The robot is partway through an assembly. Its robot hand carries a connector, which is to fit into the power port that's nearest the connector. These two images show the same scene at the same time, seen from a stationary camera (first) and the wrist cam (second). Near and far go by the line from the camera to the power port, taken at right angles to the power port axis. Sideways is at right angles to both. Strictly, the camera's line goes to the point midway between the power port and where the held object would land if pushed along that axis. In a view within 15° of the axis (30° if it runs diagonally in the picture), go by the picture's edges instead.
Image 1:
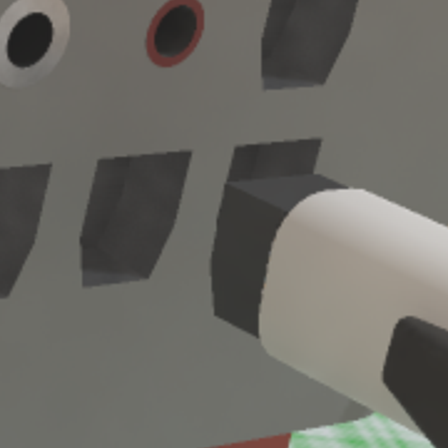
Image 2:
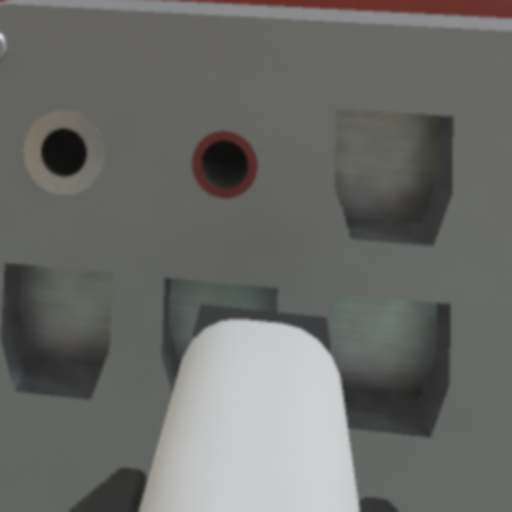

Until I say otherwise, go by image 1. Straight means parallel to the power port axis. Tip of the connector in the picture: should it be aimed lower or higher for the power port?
higher
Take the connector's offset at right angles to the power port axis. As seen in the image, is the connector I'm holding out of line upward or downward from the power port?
upward
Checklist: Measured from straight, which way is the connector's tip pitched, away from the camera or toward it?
The tip is pitched 3° away from the camera.
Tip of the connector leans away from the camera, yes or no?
Yes
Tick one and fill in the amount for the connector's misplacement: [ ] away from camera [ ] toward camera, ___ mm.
Away from camera, 3 mm
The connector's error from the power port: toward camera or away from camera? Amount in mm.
Away from camera, 3 mm.
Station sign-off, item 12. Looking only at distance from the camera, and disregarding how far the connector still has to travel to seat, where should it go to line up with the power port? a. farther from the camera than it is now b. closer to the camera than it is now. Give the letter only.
b
